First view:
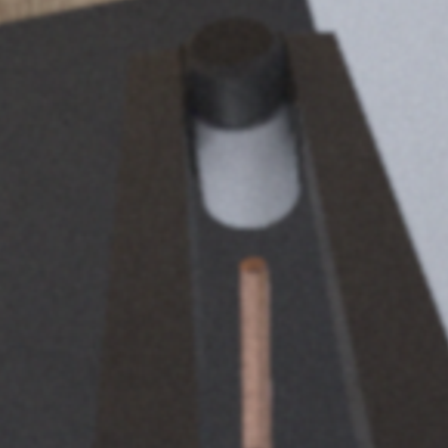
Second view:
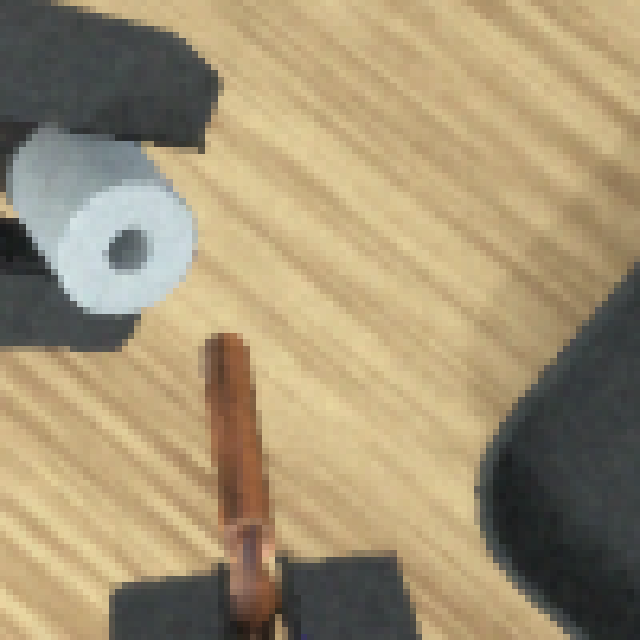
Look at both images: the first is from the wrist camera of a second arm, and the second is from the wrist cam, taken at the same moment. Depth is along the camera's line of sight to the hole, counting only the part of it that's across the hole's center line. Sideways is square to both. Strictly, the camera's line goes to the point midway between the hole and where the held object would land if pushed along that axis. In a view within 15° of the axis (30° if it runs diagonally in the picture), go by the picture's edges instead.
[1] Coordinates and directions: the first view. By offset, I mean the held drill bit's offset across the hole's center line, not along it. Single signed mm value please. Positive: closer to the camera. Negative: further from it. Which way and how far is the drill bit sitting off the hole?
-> -3.4

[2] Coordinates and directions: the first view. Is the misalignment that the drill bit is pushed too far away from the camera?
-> Yes

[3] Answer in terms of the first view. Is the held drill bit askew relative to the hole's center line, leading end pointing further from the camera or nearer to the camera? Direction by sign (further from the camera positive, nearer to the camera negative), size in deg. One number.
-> 16.5

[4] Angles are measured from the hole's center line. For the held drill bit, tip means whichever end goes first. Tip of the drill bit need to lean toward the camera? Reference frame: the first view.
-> Yes
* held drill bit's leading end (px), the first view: [254, 263]
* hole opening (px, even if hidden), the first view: [251, 194]
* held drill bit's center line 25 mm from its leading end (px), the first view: [256, 436]
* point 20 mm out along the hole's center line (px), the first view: [266, 309]
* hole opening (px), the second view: [129, 250]
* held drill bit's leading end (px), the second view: [224, 350]
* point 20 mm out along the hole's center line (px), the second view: [213, 365]
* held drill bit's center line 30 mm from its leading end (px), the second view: [253, 582]
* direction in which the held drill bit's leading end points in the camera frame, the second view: [-0.06, -0.34, 0.94]
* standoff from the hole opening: 15.1 mm
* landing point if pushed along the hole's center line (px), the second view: [161, 265]
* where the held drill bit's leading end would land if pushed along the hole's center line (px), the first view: [242, 177]
